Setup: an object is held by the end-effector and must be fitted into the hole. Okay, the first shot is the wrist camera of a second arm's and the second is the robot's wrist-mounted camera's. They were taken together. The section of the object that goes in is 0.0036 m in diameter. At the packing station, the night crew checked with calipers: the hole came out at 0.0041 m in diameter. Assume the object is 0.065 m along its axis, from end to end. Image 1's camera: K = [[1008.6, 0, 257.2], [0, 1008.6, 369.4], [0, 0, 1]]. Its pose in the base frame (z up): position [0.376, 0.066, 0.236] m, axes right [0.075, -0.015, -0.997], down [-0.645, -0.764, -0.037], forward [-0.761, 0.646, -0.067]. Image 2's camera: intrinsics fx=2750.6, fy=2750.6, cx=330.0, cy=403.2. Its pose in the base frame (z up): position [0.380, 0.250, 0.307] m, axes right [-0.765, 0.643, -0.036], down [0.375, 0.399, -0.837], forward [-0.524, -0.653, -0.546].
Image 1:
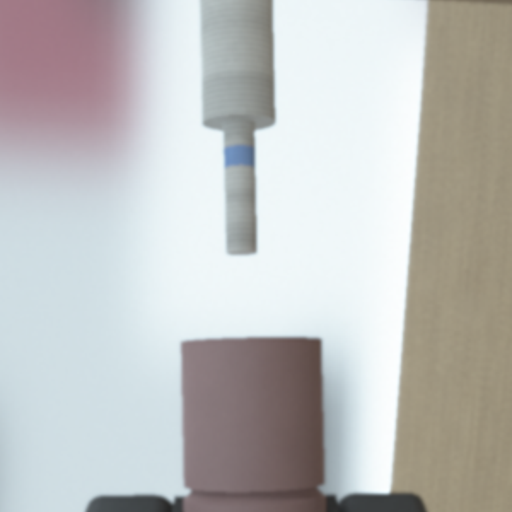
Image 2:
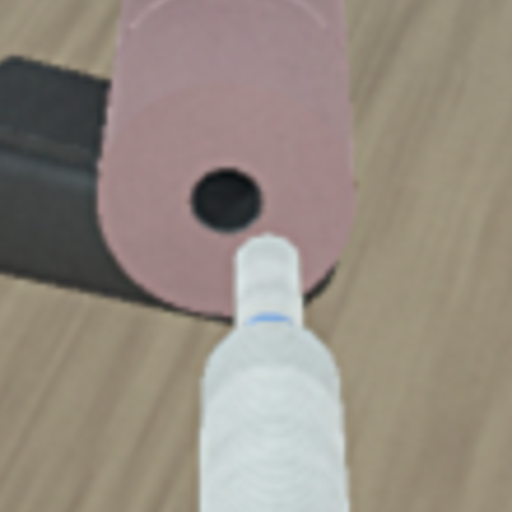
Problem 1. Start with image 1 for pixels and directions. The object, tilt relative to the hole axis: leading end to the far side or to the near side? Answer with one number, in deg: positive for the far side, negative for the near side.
-1

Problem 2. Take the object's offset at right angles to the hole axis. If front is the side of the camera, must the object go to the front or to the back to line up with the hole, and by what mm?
To the front, 2.4 mm.

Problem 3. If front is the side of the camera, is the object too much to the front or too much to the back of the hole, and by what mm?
Too much to the back, 2.4 mm.

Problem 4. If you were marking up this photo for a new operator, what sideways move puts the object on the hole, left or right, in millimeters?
Right, 0.8 mm

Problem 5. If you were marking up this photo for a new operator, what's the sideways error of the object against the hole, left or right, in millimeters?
Left, 0.8 mm

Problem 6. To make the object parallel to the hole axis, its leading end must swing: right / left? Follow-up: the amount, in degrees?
0°

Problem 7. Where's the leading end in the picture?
(241, 253)

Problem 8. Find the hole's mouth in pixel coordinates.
(251, 340)

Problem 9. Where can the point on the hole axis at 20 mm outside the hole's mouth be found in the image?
(247, 151)

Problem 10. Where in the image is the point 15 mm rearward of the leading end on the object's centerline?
(238, 116)

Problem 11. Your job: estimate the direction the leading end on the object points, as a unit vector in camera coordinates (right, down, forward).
[0.02, 1.00, -0.04]

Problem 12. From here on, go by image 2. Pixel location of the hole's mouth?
(226, 201)

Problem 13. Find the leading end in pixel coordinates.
(267, 263)

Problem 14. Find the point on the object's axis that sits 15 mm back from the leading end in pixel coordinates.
(271, 398)

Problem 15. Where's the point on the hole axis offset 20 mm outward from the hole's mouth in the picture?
(220, 369)

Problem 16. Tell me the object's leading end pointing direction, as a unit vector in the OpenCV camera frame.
[-0.03, -0.50, 0.87]

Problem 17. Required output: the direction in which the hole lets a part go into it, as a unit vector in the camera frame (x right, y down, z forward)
[-0.02, -0.50, 0.87]

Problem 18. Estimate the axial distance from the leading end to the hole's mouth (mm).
9.5

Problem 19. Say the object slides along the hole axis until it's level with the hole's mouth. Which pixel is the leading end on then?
(267, 189)

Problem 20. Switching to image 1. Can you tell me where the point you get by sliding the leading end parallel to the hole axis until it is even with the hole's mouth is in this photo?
(243, 341)

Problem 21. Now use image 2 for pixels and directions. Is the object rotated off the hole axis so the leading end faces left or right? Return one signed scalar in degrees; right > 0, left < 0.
-1
